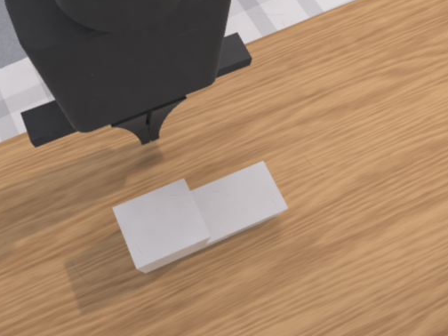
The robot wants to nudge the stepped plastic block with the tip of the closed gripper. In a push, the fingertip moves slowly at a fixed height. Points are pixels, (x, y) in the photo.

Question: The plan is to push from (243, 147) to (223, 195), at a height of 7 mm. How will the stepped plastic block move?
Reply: It slides, and turns clockwise by about 15° (seen from above).

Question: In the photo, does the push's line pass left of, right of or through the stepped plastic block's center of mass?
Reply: Right of it

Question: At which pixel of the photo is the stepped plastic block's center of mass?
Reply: (188, 221)

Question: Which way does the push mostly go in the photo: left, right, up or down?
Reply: down
